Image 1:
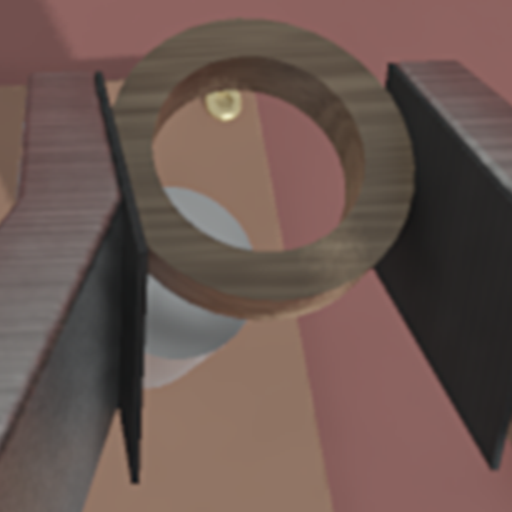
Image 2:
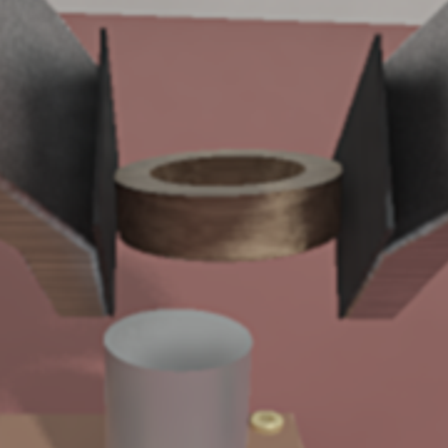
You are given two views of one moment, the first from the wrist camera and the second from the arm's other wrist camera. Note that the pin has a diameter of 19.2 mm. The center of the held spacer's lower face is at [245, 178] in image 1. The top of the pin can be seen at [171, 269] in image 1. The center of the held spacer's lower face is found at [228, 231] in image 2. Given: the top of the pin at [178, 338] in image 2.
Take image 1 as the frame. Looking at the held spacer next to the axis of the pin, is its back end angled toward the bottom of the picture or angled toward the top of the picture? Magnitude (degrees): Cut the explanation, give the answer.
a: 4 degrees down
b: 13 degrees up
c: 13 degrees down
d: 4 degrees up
d
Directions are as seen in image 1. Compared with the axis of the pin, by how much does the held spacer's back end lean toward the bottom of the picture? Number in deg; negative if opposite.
-4
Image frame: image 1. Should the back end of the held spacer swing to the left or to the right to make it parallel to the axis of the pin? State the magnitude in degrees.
3 degrees right
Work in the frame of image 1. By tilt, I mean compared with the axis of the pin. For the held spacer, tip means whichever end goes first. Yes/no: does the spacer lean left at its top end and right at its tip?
yes
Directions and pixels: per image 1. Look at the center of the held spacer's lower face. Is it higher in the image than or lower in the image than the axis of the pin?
Higher
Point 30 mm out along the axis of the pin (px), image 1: [225, 196]
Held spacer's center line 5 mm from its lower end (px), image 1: [252, 160]
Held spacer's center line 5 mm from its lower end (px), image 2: [227, 193]
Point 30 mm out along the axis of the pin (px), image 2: [182, 108]
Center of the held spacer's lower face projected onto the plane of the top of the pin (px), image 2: [225, 318]
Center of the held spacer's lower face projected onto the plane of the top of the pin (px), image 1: [221, 210]
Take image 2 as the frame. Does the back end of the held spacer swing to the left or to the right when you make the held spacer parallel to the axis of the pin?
Right
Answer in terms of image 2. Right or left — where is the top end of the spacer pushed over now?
It is pushed over to the left.
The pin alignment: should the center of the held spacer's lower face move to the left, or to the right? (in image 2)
Left
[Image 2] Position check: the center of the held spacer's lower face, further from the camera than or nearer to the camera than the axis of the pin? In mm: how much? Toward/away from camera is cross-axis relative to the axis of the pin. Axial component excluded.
6.8 mm further
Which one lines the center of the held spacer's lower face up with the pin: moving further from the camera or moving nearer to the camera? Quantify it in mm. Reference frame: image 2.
6.8 mm nearer
